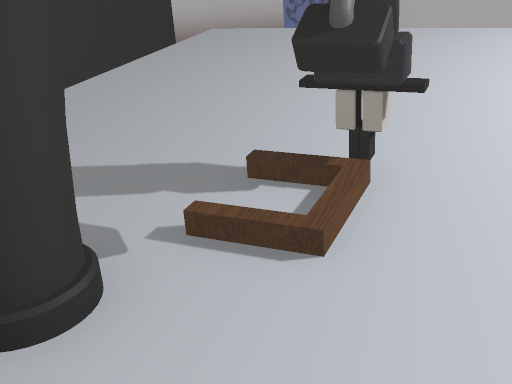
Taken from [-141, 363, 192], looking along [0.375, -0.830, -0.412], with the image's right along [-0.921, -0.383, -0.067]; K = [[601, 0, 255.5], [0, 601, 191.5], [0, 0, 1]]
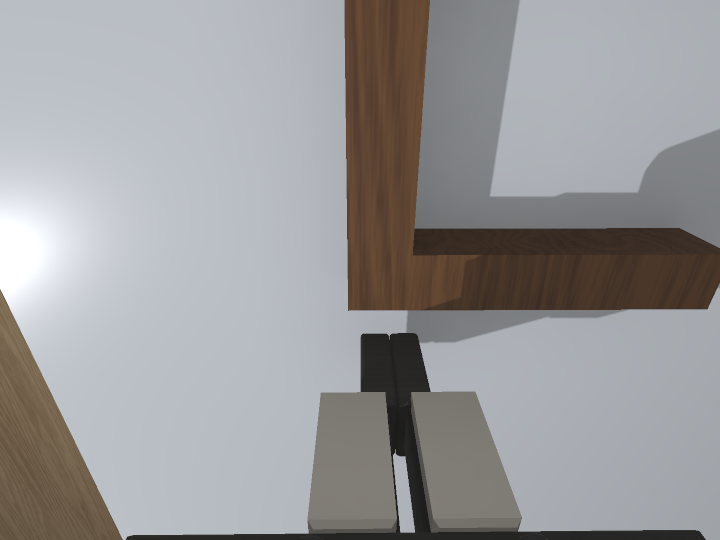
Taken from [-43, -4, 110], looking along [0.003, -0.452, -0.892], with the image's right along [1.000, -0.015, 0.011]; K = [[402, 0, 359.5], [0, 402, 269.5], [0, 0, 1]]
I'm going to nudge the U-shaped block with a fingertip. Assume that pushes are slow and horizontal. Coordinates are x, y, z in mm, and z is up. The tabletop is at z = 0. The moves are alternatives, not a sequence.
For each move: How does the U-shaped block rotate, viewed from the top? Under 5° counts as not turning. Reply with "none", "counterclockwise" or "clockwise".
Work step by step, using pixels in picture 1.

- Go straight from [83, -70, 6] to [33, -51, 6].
Center of mass: [299, 197]
Path: [223, 158] to [270, 172]
Looking along the push, its line passes 30 mm left of the center of mass.
Pushing on the left turns it clockwise.
Answer: clockwise

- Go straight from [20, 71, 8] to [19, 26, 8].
Center of mass: [299, 197]
Path: [218, 244] to [247, 213]
Looking along the push, its line passes 27 mm left of the center of mass.
Pushing on the left turns it clockwise.
Answer: clockwise
